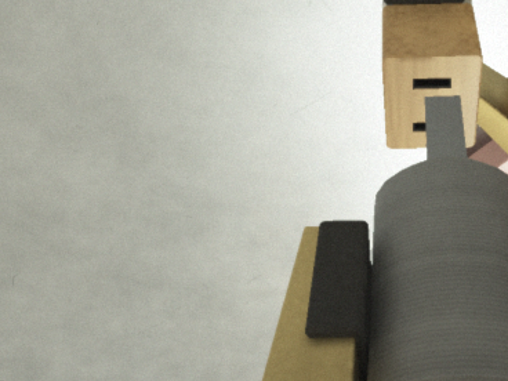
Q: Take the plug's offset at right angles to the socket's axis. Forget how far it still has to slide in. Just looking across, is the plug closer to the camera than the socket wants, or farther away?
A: closer
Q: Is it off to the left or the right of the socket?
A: right
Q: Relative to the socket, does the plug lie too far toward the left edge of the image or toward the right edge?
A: It lies too far toward the right edge.
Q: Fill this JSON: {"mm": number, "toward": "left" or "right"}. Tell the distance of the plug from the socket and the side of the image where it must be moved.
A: {"mm": 1.8, "toward": "left"}
